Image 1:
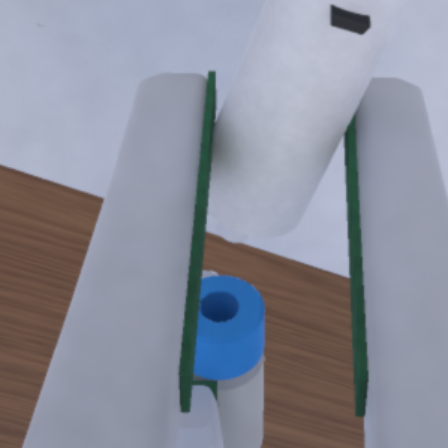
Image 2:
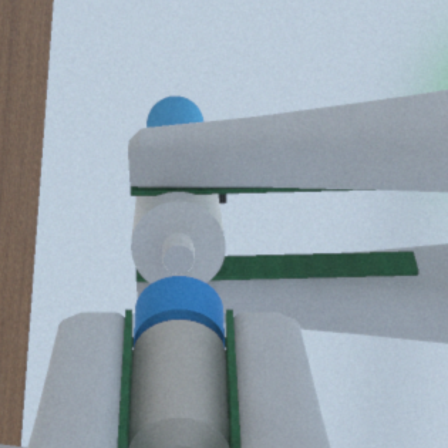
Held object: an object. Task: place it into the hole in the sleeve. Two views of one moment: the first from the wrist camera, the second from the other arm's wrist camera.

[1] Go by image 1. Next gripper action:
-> Swing the object's tail end 18° left, pivoting on its tip. Shift the object 1.5 mm left. Then slide it straight in.
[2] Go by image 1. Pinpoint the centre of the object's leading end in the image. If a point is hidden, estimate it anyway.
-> (232, 229)
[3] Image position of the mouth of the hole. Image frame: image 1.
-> (219, 306)
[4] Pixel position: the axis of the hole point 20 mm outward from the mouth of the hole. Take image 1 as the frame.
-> (217, 165)
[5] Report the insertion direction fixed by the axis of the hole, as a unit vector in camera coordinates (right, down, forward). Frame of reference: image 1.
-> [-0.01, 0.80, 0.60]
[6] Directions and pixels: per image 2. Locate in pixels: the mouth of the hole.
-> (179, 309)
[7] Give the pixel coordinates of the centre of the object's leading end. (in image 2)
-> (178, 259)
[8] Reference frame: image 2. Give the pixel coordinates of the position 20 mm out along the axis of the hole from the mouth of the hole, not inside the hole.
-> (179, 208)
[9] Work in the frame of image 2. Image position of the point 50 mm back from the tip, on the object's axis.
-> (176, 165)
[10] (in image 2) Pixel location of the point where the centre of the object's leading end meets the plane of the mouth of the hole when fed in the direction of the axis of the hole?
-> (178, 319)
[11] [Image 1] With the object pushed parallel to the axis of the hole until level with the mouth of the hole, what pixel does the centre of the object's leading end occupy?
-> (233, 305)
